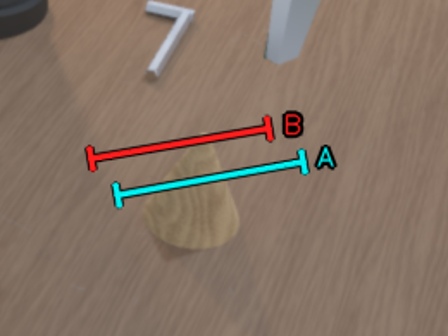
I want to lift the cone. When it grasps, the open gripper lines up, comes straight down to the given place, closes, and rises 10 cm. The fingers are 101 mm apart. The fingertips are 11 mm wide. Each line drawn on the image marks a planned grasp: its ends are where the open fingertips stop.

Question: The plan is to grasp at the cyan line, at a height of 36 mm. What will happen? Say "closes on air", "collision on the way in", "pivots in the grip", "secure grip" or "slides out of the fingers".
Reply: slides out of the fingers
